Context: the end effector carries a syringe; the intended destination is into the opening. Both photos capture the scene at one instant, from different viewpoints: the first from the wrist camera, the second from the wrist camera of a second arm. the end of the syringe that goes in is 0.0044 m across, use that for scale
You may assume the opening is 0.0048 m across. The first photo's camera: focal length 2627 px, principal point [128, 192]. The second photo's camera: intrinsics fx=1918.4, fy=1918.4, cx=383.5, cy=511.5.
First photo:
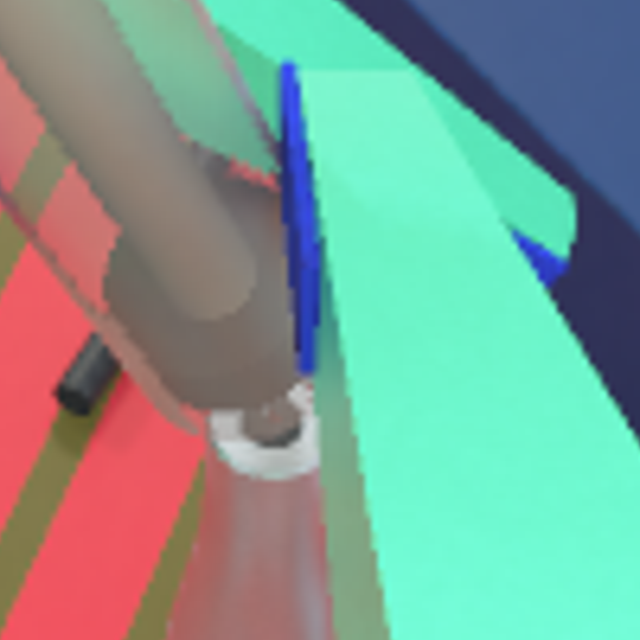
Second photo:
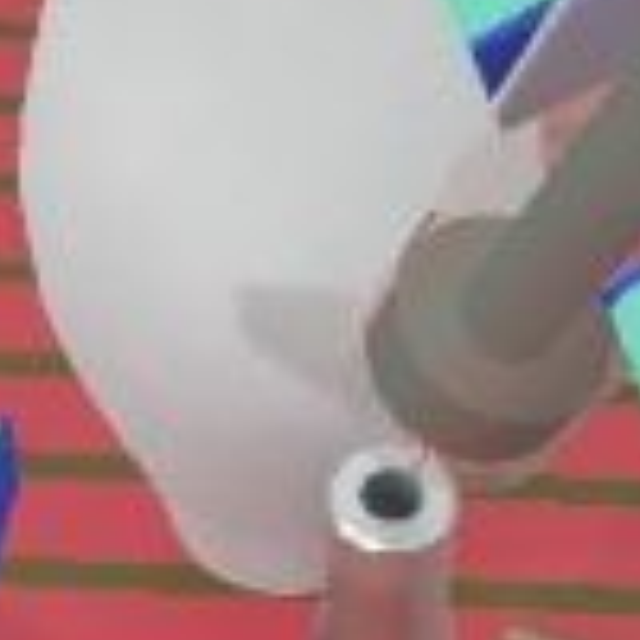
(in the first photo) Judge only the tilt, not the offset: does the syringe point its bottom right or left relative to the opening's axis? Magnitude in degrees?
16° right
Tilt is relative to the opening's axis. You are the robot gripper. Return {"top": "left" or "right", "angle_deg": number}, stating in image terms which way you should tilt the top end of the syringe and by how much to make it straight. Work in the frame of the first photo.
{"top": "right", "angle_deg": 16}
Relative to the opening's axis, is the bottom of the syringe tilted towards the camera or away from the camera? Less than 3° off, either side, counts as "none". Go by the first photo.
Away
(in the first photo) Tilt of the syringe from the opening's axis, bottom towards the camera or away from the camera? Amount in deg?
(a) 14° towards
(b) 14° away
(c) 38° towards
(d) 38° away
b
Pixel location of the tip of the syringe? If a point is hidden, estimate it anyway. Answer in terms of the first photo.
[288, 400]
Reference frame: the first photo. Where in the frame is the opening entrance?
[271, 421]
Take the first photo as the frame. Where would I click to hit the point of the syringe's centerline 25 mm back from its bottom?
[192, 249]
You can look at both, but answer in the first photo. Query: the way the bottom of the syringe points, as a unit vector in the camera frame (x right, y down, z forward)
[0.29, 0.45, 0.85]
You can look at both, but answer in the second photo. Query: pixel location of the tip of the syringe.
[395, 454]
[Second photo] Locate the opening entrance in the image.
[392, 494]
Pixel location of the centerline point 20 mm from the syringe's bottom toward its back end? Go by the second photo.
[500, 324]
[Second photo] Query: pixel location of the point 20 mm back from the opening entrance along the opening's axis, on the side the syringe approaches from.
[404, 304]
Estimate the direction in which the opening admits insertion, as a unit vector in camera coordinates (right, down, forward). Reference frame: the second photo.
[-0.03, 0.59, 0.81]
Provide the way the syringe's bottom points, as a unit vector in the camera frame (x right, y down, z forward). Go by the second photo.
[-0.32, 0.37, 0.87]
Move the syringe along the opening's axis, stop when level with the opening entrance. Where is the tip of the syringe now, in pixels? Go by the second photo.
[393, 482]
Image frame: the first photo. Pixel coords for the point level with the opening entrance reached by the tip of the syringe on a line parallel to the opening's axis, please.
[286, 426]
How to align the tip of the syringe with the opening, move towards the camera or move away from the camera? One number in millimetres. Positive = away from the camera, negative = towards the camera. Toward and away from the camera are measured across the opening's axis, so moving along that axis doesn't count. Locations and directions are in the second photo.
-1.1
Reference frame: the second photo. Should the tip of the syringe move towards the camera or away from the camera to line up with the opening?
Towards
